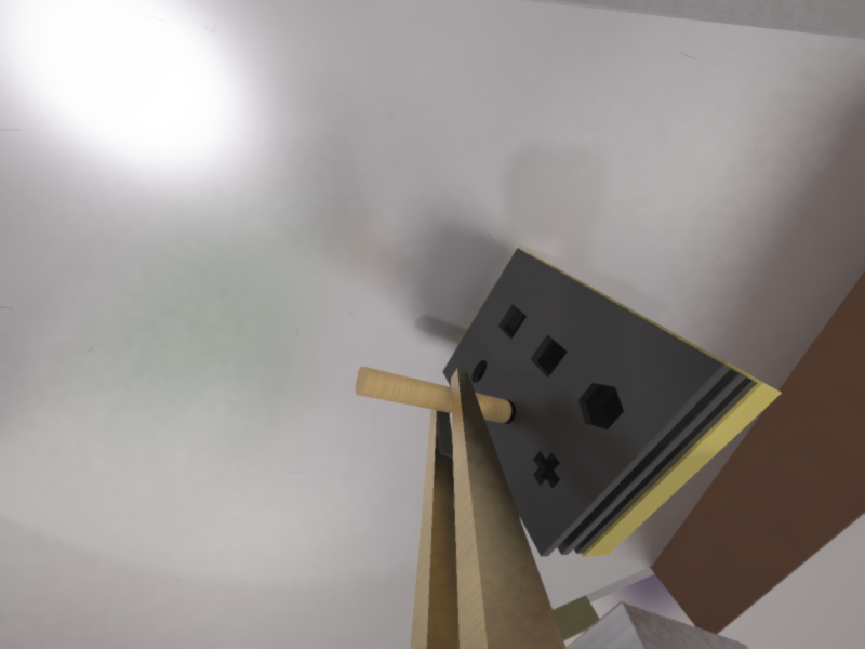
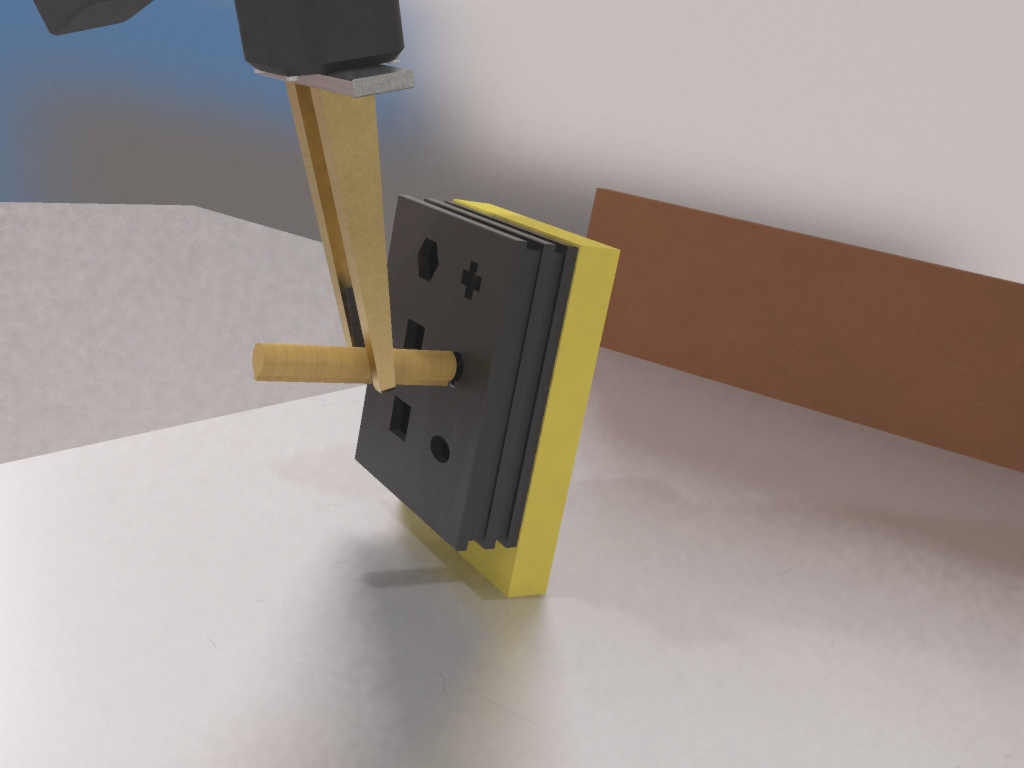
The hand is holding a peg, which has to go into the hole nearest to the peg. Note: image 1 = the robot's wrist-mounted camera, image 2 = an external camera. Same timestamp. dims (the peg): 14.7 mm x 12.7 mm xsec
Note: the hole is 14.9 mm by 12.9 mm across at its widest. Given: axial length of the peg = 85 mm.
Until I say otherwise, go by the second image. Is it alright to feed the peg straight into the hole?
Yes. It's lined up and straight, so guide it straight in.
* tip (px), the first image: (502, 411)
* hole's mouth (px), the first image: (506, 411)
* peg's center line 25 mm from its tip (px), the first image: (468, 403)
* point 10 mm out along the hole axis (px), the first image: (493, 409)
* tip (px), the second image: (448, 366)
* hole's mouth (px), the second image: (455, 366)
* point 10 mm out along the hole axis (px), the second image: (434, 365)
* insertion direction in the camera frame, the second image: [0.84, 0.03, 0.54]
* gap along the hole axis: 3.1 mm
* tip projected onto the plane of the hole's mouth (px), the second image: (455, 366)
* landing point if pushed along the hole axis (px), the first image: (506, 412)
